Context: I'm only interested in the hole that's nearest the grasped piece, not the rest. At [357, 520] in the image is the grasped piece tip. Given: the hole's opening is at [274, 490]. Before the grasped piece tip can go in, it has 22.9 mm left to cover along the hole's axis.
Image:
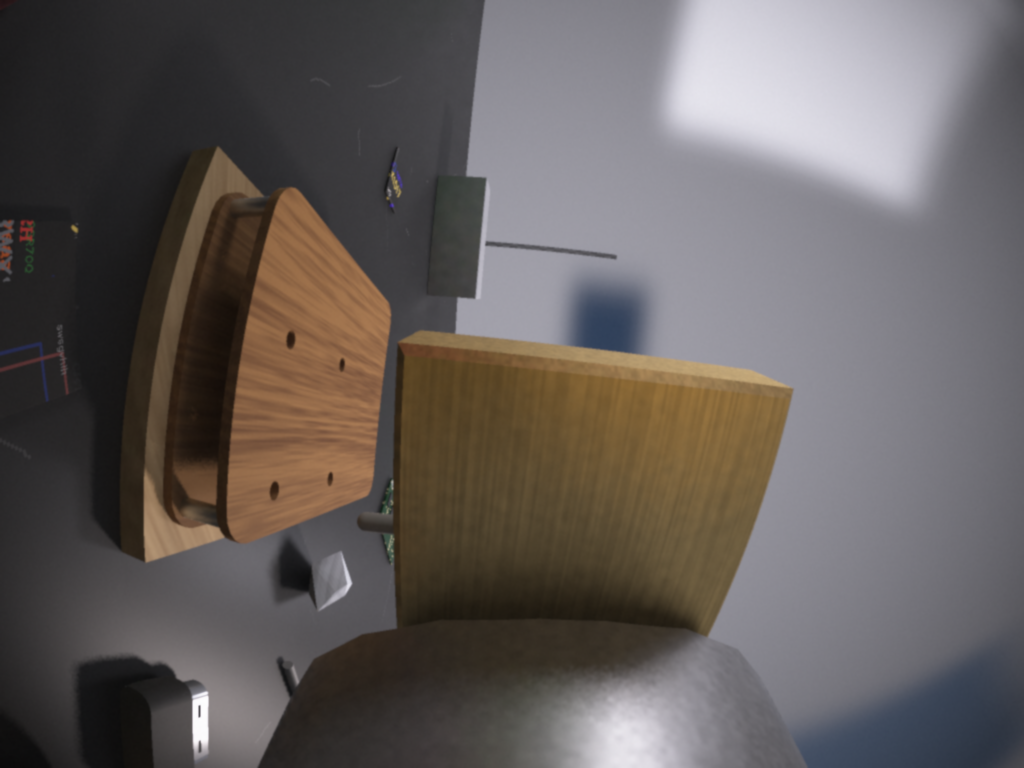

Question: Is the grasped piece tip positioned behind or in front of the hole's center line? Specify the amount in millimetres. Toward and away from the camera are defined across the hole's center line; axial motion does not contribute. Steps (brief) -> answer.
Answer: Tip at [357, 520], hole at [274, 490]
Gap along the axis ≈ 22.9 mm
Pushed straight in, it lands at [275, 505]
Its miss has a component of 3.1 px away from the viewer
Scale that way ≈ 1.83 px/mm
Offset = 3.1 / 1.83 = 1.7 mm
=> Behind, 1.7 mm
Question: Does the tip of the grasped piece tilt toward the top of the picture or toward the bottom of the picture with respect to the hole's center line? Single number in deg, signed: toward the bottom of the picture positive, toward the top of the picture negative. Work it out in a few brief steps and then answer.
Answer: Tip at [357, 520]
10 mm back along its center line: [397, 525]
If it were straight, that would be at [397, 526]
The difference has a component of 1.8 px toward the top of the picture
At about 4.17 px/mm, that's 1.8 / 4.17 = 0.4 mm
Its tail end leans asin(0.4 / 10) = 2° that way, so its tip points toward the bottom of the picture
=> 2
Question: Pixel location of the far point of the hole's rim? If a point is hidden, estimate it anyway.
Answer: [278, 491]
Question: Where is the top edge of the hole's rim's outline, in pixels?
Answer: [275, 481]
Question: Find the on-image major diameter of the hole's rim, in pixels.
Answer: 20 px
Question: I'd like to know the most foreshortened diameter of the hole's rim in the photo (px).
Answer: 9 px
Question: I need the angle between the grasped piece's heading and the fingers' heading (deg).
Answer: 90°
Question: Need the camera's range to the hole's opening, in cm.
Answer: 11.6 cm
